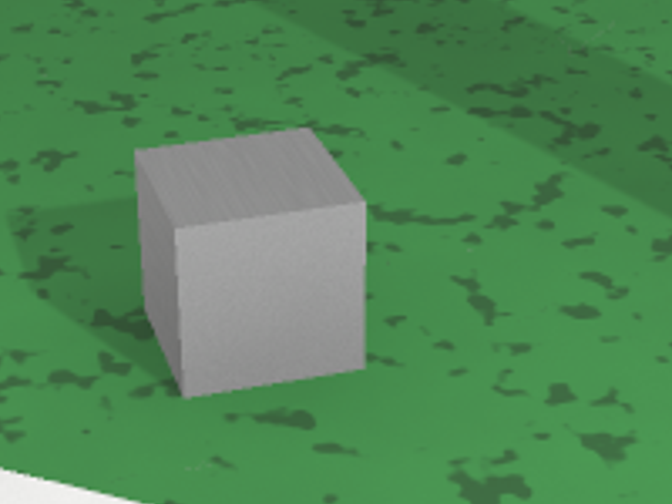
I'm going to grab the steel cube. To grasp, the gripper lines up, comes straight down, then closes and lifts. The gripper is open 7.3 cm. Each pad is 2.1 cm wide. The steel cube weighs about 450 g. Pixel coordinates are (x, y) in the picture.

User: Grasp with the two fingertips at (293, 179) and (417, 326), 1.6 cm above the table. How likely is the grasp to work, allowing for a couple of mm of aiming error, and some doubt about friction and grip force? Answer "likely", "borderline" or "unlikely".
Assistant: likely
